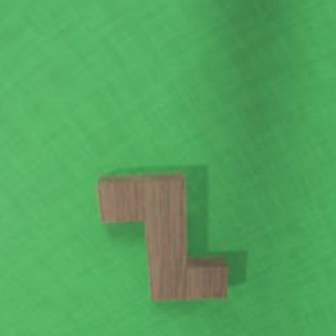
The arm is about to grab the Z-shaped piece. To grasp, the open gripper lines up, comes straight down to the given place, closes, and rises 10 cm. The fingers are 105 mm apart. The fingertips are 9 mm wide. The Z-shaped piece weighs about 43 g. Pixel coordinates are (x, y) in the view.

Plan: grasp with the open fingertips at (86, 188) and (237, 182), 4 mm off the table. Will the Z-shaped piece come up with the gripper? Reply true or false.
true
